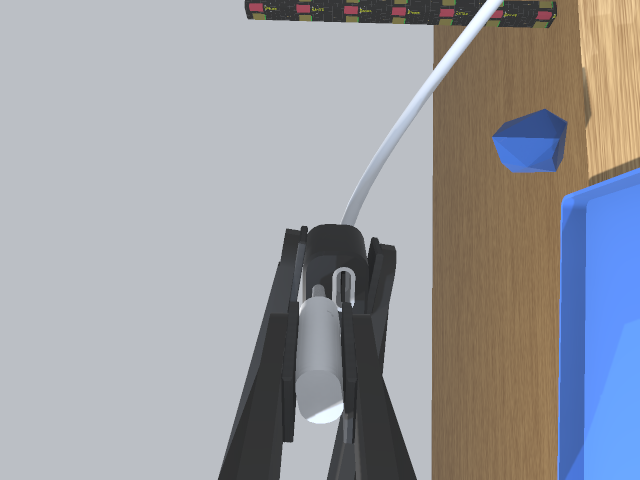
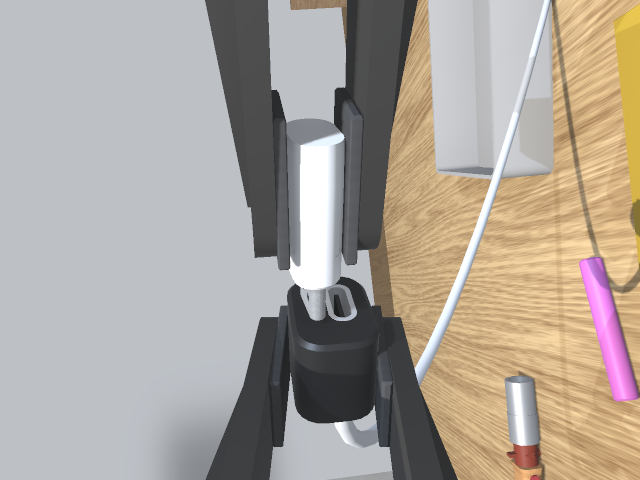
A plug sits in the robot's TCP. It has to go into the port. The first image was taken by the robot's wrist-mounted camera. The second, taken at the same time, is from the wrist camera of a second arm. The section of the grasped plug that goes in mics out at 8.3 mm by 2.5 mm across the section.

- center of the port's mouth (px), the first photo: [343, 289]
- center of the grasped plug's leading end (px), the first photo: [320, 301]
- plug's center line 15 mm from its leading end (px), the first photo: [319, 343]
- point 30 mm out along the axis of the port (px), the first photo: [349, 378]
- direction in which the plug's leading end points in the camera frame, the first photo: [0.00, -0.42, 0.91]
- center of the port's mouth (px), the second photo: [339, 301]
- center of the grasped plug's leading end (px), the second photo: [312, 305]
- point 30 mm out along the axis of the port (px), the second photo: [343, 129]
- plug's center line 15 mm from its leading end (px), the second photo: [312, 225]
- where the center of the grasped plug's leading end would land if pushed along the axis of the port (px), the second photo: [312, 311]
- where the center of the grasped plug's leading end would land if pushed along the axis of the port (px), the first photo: [320, 298]
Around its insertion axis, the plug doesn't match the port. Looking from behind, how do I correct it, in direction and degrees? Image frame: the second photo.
Clockwise by 8°
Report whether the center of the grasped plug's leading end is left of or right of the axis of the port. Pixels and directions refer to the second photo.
left
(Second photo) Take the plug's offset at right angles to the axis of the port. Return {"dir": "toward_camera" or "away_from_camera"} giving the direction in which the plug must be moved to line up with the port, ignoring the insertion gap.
{"dir": "away_from_camera"}
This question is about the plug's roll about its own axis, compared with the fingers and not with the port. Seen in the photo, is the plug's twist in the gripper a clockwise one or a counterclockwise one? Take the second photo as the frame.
It's a counterclockwise twist.
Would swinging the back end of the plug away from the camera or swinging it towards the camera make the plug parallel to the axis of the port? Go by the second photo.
away
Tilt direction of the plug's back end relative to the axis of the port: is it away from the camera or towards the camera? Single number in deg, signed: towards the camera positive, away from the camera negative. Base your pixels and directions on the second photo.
2
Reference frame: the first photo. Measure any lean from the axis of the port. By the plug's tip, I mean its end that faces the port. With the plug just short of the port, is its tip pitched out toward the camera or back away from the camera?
Out toward the camera
